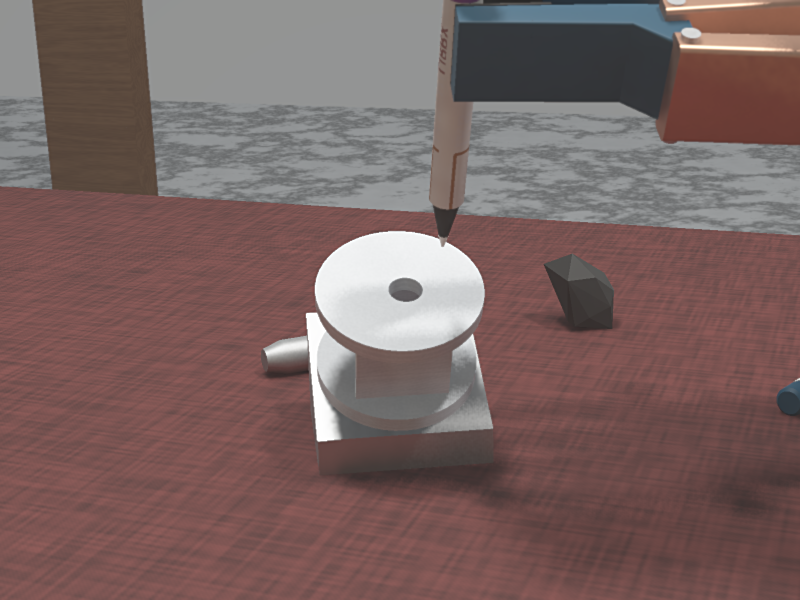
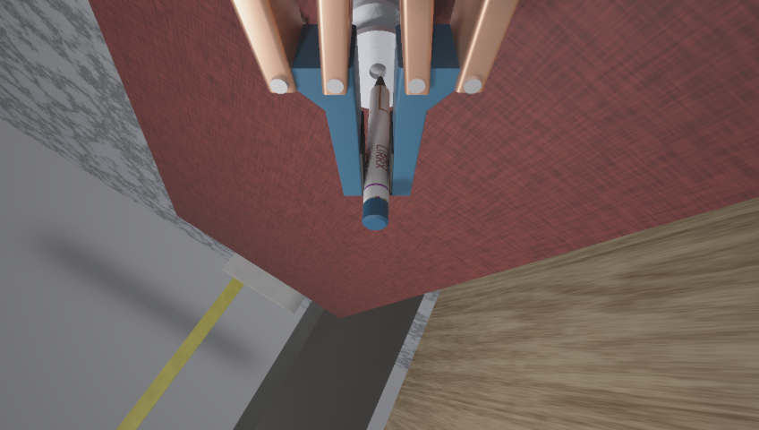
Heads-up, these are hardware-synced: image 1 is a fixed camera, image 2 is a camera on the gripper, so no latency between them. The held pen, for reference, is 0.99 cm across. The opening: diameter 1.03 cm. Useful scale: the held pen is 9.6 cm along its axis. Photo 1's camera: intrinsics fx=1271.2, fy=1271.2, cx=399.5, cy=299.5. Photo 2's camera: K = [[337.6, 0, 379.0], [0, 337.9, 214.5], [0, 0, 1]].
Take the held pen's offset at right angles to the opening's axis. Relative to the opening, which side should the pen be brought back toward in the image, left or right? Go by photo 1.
Left
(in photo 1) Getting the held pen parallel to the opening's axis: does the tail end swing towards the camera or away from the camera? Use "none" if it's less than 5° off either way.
none
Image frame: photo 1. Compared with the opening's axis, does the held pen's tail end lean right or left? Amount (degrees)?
0°
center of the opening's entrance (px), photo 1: (405, 289)
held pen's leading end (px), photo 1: (442, 246)
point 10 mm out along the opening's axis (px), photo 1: (406, 265)
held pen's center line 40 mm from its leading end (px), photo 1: (452, 130)
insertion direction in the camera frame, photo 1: [-0.03, 0.70, 0.71]
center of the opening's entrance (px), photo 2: (377, 71)
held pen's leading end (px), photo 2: (380, 74)
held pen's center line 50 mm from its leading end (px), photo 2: (378, 138)
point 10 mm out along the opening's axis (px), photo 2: (378, 81)
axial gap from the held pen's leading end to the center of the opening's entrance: 18 mm
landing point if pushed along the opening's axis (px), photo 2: (379, 55)
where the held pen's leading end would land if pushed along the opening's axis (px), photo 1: (439, 290)
